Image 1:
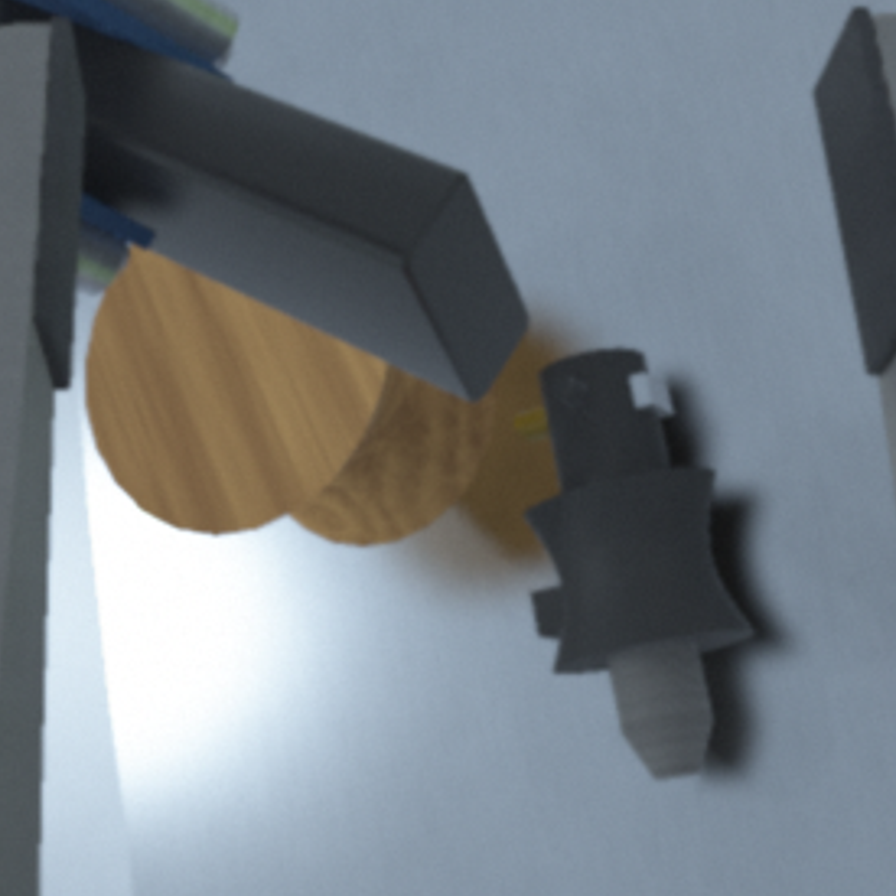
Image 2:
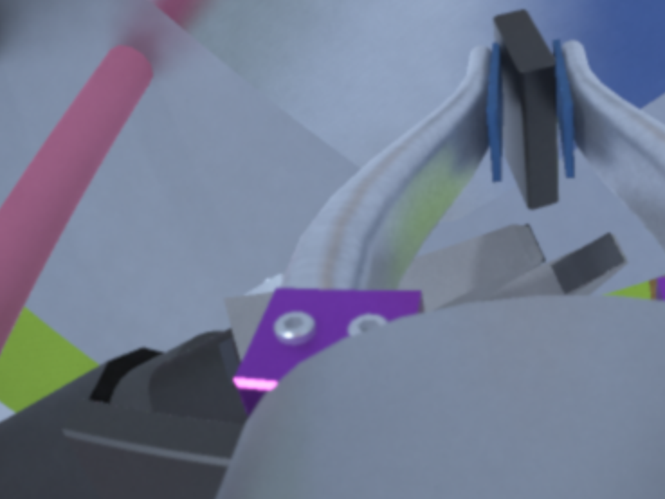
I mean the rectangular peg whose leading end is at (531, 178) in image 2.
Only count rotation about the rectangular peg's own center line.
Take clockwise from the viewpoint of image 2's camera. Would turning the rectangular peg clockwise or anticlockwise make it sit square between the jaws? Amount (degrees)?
Clockwise, 16.7°
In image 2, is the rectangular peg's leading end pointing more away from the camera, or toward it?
Away
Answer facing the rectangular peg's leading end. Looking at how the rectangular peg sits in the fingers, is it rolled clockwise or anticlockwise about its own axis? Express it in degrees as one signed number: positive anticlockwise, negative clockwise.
-16.7
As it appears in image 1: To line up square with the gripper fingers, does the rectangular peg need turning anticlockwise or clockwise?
Anticlockwise
